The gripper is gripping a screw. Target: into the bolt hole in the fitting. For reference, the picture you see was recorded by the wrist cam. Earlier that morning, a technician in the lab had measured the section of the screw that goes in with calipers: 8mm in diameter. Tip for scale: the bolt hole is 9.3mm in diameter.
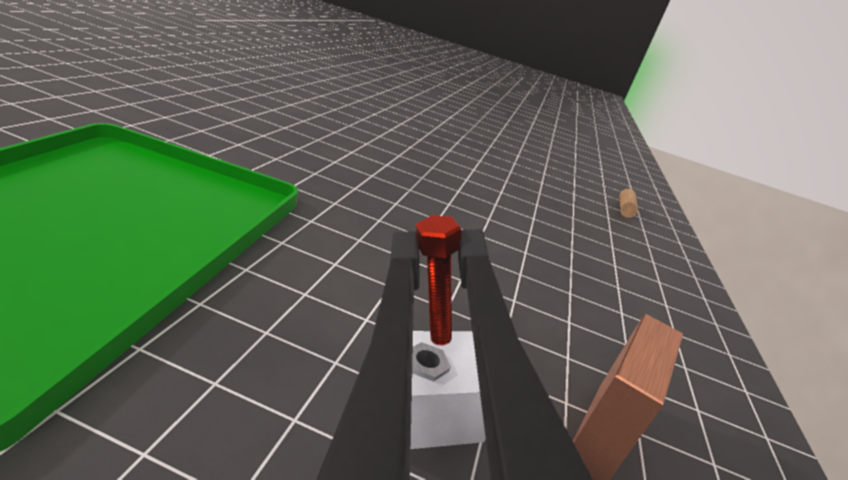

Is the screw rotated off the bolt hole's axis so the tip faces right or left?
right
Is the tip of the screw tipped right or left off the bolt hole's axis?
right
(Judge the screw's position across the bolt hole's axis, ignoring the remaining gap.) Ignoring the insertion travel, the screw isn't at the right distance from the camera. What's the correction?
Move it farther from the camera.
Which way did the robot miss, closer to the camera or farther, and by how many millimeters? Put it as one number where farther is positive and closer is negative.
-2.0 mm
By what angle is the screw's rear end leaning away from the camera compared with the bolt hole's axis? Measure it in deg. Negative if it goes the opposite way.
-6
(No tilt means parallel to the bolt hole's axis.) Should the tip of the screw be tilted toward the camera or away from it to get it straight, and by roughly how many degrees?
Toward the camera, 6°
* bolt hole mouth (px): (428, 358)
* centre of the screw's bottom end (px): (441, 338)
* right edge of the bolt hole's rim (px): (439, 363)
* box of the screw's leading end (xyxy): [430, 331, 451, 346]
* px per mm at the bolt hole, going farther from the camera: 1.8
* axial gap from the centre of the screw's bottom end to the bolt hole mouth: 12.5 mm
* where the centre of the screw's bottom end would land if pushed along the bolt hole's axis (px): (431, 364)
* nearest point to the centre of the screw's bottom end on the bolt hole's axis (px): (437, 333)
